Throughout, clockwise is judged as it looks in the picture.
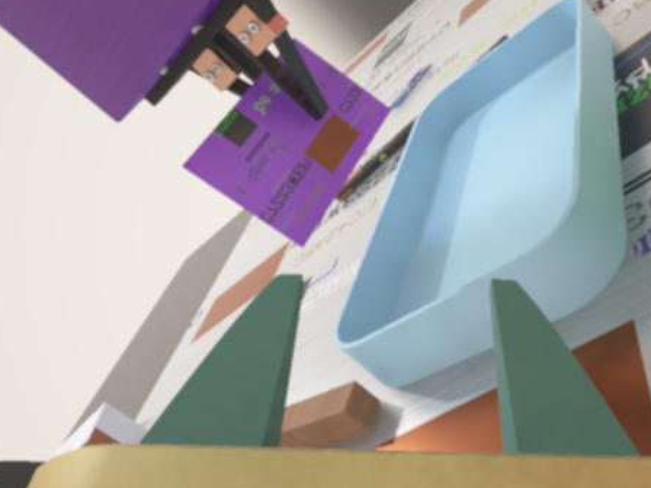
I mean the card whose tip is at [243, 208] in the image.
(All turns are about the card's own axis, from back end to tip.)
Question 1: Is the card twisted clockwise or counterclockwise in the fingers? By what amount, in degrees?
Counterclockwise, 13°
